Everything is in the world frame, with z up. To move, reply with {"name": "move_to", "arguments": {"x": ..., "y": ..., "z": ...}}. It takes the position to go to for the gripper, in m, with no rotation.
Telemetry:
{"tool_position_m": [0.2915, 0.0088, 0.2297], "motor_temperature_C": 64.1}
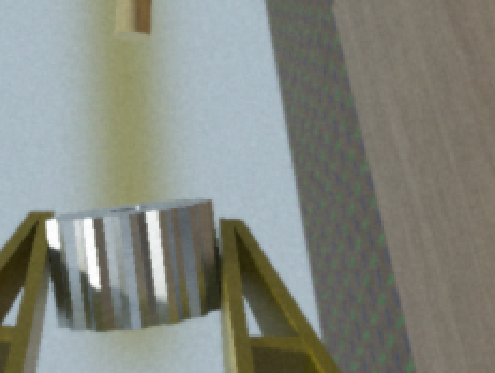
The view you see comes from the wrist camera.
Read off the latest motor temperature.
64.1 C

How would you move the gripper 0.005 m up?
{"name": "move_to", "arguments": {"x": 0.2915, "y": 0.0088, "z": 0.2347}}
